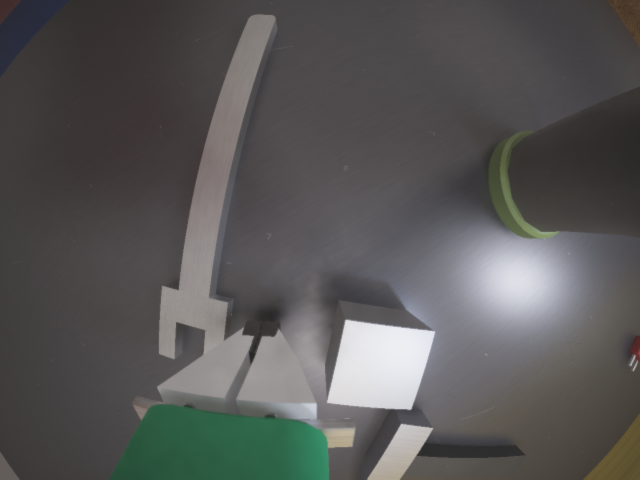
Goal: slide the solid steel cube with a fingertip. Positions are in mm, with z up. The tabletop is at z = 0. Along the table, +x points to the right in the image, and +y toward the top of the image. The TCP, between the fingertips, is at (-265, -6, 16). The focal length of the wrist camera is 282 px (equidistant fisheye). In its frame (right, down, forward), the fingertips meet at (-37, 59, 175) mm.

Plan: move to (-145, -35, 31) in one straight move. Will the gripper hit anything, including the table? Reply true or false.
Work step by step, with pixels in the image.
Path of the gripper's tip: (264, 330) to (446, 371)
Height above the table: 16 mm to 31 mm
After 19 mm, a finger hits the solid steel cube at (330, 389).
Answer: true

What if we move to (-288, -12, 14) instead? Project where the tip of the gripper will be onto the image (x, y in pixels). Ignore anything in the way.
(232, 335)

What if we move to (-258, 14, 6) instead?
(276, 298)

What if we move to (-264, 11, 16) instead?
(264, 306)

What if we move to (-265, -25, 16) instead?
(265, 356)
